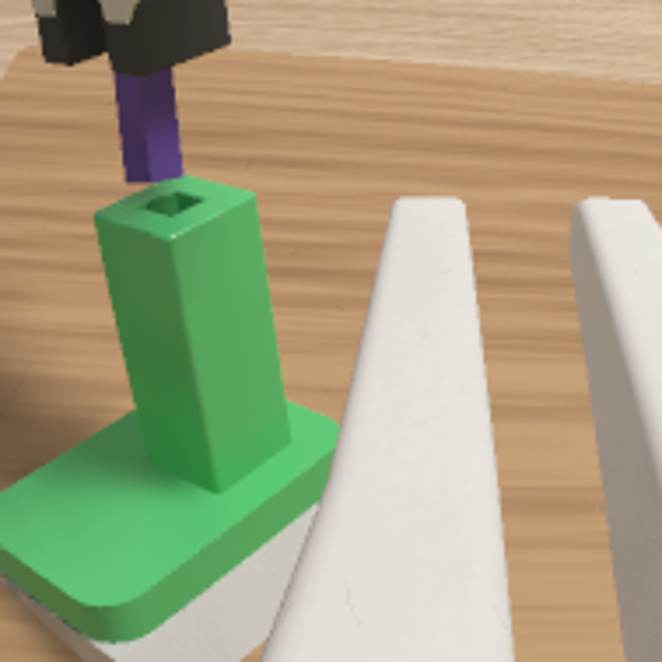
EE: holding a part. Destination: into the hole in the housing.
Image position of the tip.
(154, 180)
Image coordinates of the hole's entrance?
(173, 202)
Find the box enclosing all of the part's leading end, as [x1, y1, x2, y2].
[125, 176, 183, 183]
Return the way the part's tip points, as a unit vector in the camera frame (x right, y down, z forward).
[0.09, 0.98, 0.18]
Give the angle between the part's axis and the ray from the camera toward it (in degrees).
84 degrees
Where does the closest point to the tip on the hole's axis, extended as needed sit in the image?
(169, 183)
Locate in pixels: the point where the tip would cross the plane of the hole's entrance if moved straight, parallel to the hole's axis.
(157, 199)
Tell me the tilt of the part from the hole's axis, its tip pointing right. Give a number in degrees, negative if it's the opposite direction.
-3
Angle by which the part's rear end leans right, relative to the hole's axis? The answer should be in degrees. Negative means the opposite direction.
3
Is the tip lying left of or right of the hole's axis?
Left
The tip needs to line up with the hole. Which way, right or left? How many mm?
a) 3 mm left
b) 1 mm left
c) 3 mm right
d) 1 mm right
c
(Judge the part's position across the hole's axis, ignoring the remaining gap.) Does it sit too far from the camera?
Yes.
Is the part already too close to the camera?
No
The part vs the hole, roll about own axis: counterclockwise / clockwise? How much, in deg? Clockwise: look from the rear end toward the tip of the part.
Unclear from this view: somewhere between 10 degrees clockwise and 29 degrees counterclockwise. A closer look or another angle would help.
